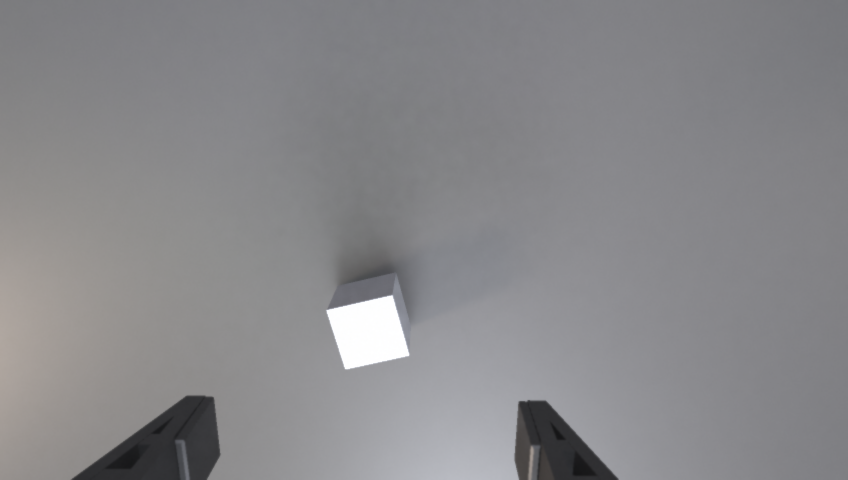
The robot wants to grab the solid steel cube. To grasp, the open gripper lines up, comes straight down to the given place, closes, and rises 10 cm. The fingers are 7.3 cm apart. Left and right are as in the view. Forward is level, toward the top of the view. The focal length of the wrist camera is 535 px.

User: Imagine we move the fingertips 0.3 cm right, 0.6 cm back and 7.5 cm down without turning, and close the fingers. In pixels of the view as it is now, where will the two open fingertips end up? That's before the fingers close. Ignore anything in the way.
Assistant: (302, 318) and (493, 321)

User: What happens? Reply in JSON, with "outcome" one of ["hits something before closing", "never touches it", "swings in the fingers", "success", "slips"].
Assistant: {"outcome": "success"}

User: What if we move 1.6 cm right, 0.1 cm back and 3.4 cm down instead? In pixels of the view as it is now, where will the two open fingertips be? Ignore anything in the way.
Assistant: (313, 362) and (552, 366)

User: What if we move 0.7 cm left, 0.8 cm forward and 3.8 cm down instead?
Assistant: (237, 327) and (474, 330)

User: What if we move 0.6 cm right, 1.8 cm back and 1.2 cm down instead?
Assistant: (261, 454) and (526, 458)

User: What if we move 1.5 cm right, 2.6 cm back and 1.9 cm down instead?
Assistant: (304, 464) and (554, 468)

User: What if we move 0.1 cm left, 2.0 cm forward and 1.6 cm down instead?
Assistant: (228, 323) and (505, 327)
